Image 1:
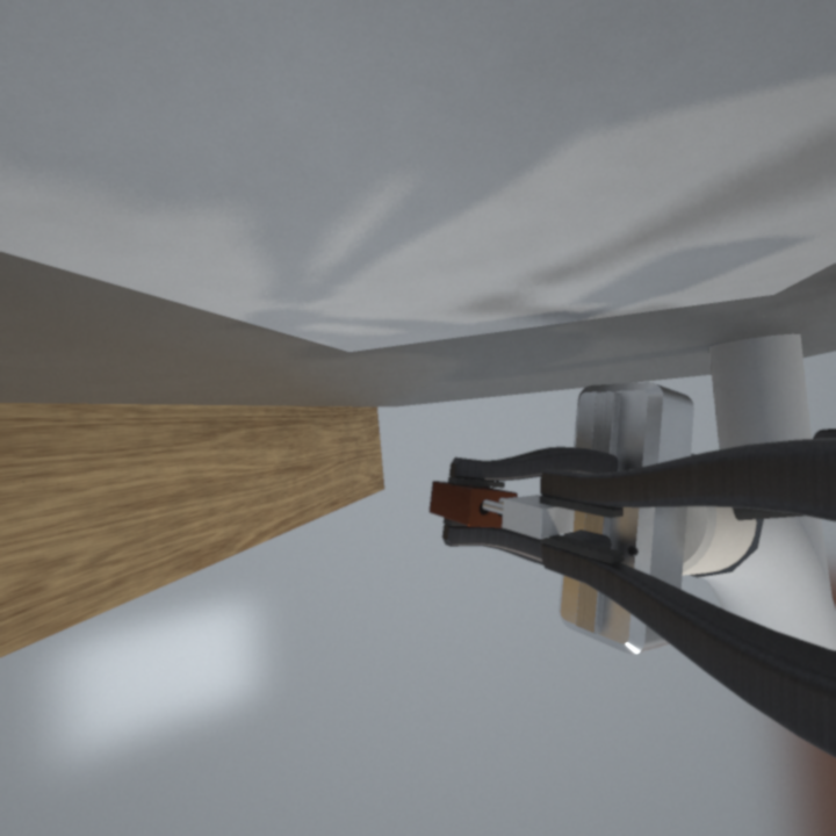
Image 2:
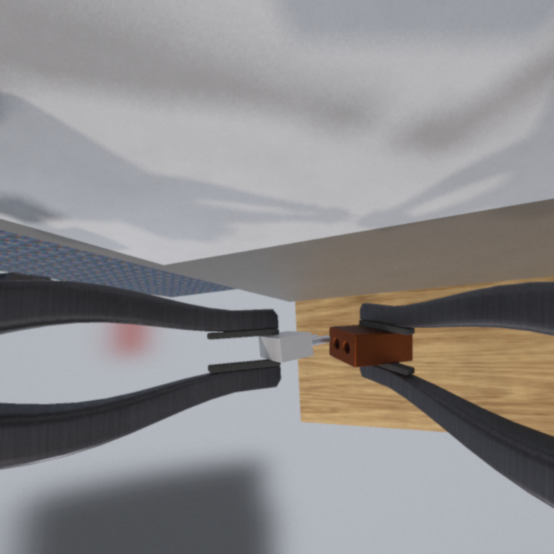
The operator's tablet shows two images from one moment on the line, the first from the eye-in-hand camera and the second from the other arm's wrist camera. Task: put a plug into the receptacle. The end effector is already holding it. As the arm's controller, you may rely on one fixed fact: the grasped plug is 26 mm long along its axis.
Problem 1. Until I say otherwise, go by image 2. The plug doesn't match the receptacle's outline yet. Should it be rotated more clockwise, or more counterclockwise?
It should be rotated more clockwise.
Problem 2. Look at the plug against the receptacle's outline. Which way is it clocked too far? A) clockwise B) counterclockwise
B
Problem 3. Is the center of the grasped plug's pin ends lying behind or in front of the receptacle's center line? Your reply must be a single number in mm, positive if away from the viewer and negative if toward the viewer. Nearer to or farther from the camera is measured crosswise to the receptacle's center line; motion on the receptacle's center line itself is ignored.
4.4
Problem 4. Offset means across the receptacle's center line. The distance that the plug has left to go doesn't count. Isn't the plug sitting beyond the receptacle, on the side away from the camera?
Yes
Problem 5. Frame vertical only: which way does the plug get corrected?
Toward the bottom
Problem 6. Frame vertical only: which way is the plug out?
Toward the top
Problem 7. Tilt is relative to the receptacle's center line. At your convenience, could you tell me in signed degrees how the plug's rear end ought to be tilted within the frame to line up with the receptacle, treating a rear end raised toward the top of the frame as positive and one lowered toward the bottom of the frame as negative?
+5°
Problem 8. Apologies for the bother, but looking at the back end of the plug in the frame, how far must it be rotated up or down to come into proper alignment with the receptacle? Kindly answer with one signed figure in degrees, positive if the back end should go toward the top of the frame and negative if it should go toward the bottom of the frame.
+5°
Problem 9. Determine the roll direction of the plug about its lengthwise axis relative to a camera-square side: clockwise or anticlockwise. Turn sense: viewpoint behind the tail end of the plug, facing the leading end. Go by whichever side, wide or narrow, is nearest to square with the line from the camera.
Clockwise
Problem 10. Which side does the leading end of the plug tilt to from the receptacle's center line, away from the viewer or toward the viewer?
Away
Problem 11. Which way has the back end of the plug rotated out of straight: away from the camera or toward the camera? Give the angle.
Toward the camera, 10°
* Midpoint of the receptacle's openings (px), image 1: [494, 509]
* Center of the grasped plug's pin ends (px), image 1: [494, 503]
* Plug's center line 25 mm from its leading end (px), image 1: [555, 519]
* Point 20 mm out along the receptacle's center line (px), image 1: [531, 518]
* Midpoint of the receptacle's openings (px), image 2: [341, 345]
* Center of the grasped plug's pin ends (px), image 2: [321, 338]
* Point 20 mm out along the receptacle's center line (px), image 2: [297, 349]
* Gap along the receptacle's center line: 6.4 mm
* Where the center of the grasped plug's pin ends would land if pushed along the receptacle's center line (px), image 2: [334, 337]
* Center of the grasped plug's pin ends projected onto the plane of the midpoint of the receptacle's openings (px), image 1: [483, 500]
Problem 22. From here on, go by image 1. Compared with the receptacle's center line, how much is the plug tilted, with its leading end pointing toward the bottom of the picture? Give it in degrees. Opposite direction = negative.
-1
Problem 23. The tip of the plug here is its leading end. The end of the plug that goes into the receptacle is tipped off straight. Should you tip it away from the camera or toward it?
away
